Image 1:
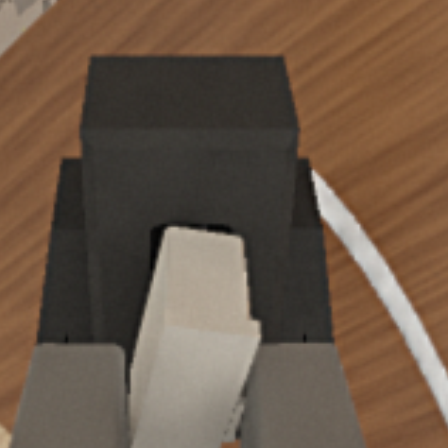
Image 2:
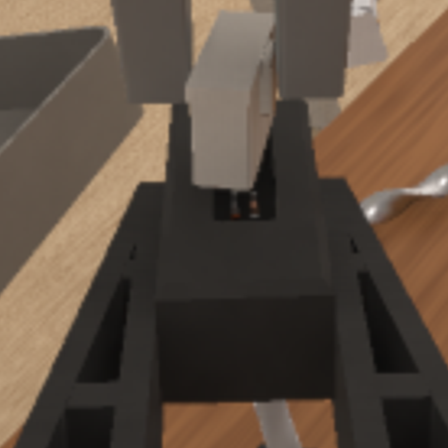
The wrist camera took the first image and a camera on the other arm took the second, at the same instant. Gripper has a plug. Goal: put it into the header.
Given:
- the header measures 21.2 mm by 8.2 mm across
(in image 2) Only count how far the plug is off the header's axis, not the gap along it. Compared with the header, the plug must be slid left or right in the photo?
Right
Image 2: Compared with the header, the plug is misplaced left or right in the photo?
Left
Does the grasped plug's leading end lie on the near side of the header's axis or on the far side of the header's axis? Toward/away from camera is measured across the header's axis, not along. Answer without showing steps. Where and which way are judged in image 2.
Far side
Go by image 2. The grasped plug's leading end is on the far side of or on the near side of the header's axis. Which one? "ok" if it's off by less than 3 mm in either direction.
ok
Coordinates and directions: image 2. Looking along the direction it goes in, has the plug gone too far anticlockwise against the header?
No
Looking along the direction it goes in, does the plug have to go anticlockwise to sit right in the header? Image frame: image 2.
Yes
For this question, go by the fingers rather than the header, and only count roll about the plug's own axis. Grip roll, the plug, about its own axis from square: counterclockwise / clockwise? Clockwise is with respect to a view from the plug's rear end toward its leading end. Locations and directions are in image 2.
Clockwise
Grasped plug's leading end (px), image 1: (183, 308)
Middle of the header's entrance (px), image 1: (190, 305)
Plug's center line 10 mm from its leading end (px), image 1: (184, 381)
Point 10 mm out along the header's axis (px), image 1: (192, 375)
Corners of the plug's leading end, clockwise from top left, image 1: (166, 223), (244, 235), (198, 381), (129, 372)
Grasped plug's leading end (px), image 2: (236, 145)
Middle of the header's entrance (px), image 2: (243, 172)
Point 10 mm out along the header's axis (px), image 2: (241, 105)
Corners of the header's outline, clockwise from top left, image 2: (213, 131), (271, 129), (278, 219), (212, 221)
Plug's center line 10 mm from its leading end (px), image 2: (234, 78)
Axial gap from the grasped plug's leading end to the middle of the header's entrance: 2.8 mm
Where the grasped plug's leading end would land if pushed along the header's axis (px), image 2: (237, 164)
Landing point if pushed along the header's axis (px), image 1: (183, 290)
